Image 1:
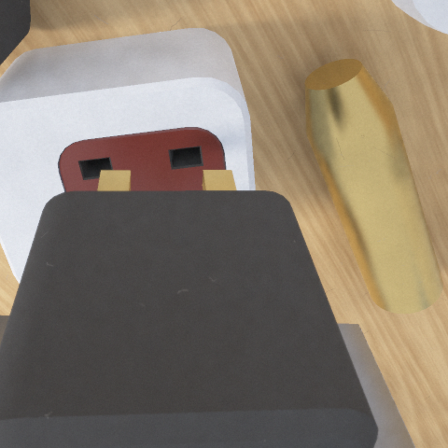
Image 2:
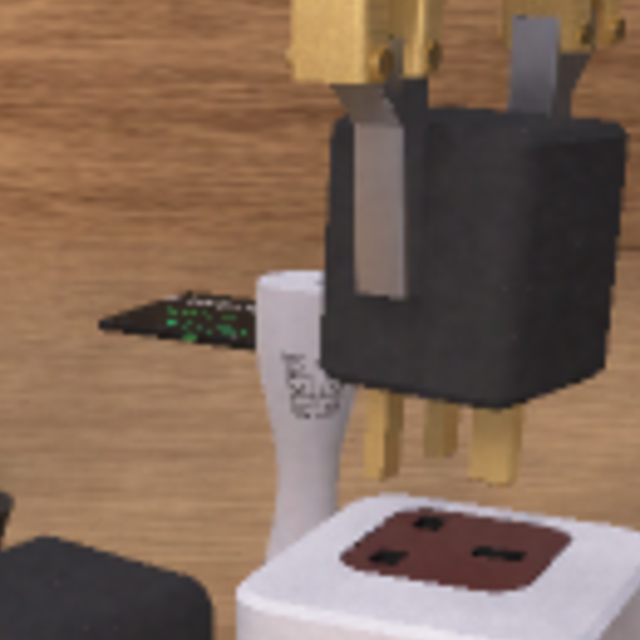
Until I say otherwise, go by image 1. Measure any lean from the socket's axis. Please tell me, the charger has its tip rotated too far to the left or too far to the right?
Too far to the left.

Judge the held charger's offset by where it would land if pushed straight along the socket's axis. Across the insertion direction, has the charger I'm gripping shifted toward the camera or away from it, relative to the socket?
It has shifted toward the camera.

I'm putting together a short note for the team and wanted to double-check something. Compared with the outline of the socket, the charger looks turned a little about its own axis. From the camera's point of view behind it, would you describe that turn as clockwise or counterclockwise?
Clockwise

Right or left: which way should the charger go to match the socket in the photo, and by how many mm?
Left, 5 mm

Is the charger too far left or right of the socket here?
right
